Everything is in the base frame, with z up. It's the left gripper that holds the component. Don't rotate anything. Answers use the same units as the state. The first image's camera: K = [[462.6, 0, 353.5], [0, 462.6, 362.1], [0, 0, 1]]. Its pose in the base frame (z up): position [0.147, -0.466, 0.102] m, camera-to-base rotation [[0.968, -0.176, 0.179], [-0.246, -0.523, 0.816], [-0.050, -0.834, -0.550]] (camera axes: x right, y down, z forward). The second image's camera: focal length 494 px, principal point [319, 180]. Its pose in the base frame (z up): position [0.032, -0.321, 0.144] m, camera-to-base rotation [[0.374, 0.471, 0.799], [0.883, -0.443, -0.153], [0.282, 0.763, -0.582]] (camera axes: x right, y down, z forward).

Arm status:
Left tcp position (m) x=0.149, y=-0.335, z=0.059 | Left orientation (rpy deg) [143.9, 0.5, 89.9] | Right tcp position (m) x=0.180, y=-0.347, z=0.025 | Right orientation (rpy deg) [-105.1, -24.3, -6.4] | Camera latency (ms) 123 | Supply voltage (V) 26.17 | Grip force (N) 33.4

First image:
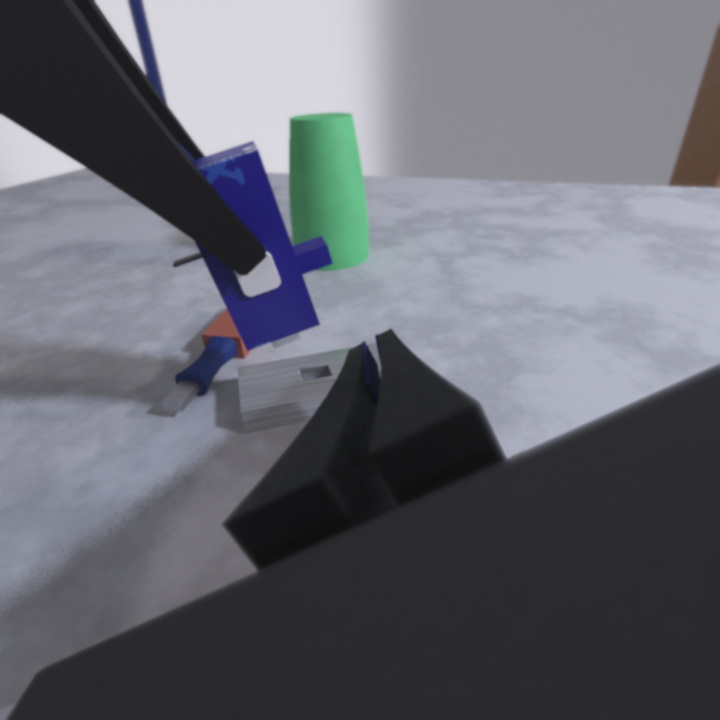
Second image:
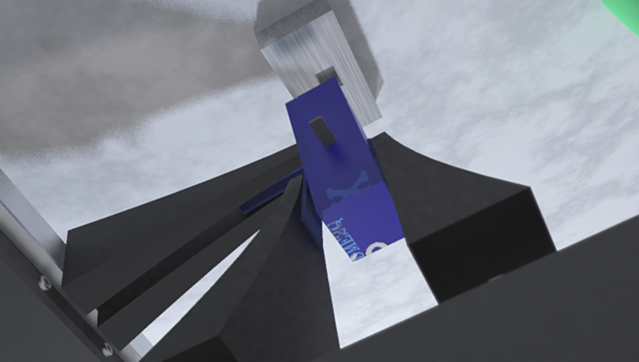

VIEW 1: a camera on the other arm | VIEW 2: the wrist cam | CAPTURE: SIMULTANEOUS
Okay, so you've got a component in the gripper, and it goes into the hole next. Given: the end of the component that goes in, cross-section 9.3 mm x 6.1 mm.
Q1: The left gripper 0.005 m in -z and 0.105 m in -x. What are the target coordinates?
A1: x=0.044, y=-0.335, z=0.054
